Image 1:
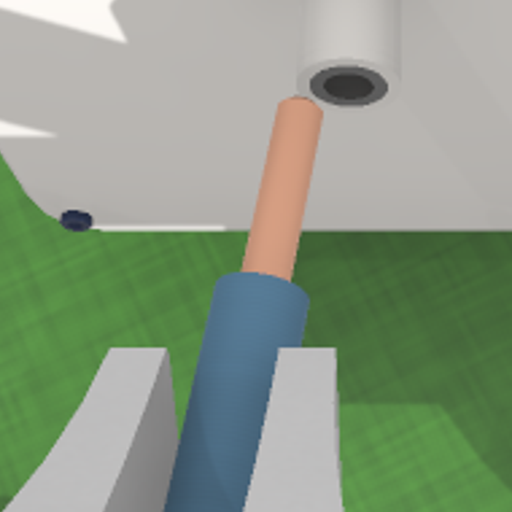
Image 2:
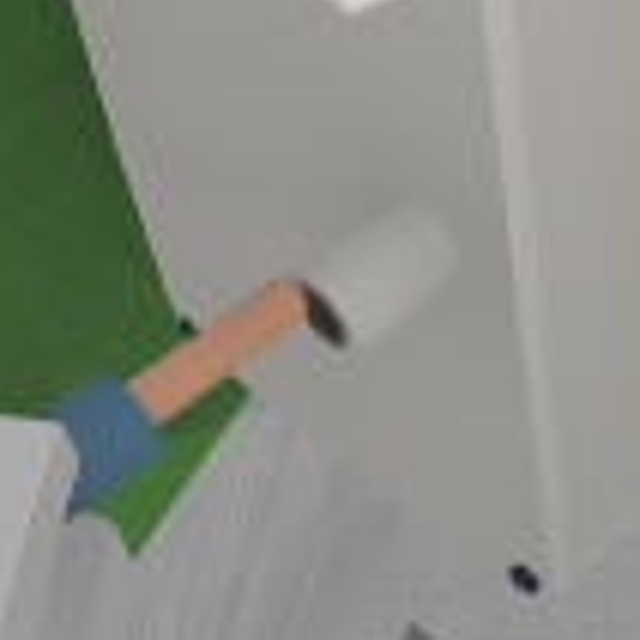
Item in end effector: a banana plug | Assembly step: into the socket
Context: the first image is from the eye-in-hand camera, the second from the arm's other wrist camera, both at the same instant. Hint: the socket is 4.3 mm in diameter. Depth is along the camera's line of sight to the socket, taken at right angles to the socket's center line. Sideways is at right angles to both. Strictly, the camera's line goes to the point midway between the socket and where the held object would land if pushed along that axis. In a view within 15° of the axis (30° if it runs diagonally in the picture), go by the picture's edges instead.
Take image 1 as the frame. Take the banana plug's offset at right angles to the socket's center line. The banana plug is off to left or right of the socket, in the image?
Left

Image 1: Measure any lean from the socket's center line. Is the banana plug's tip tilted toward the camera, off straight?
No.

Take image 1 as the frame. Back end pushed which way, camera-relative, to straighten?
Away from the camera.

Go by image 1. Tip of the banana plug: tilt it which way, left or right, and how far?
7.5° to the left

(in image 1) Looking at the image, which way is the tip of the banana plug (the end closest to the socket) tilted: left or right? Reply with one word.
right

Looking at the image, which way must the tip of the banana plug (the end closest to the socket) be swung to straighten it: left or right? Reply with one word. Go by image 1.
left
